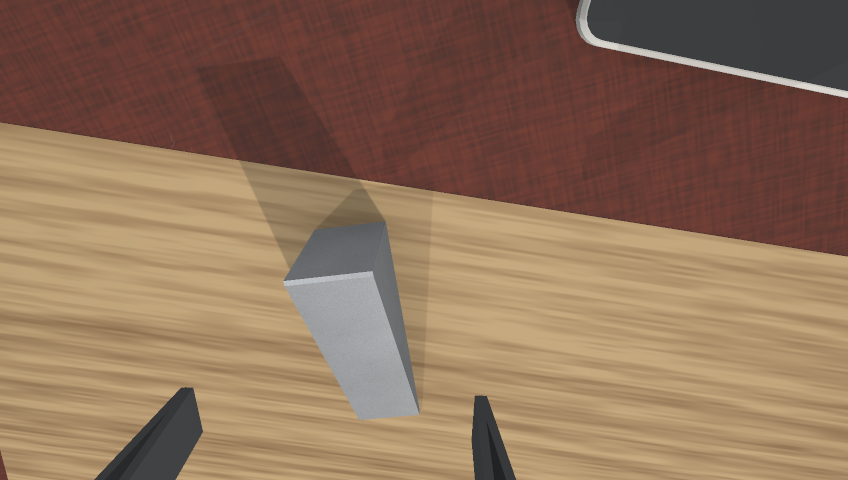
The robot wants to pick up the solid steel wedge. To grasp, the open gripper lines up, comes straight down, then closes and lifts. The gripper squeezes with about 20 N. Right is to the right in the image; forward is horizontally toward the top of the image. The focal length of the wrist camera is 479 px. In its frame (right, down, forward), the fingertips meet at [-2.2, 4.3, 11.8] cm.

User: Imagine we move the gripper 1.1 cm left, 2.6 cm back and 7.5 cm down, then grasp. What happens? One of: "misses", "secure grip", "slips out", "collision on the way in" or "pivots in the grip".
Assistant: secure grip

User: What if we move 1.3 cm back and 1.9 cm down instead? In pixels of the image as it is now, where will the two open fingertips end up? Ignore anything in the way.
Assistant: [235, 396] and [466, 403]

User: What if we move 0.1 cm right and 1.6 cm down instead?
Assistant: [226, 369] and [471, 375]
